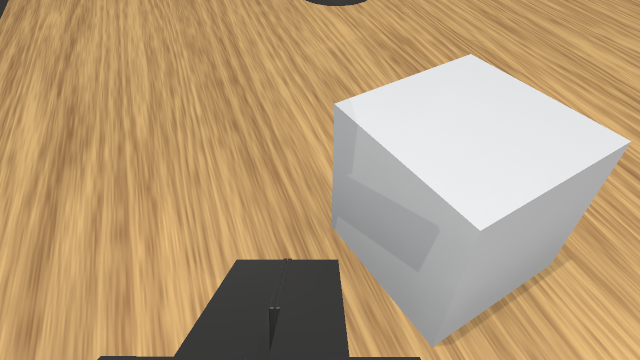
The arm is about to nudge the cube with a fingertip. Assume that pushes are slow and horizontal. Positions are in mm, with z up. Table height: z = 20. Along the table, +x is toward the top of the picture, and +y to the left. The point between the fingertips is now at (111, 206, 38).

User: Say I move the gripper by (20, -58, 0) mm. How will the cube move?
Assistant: It slides, and turns counterclockwise by about 40° (seen from above).

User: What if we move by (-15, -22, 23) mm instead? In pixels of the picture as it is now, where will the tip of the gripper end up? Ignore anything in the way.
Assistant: (376, 302)
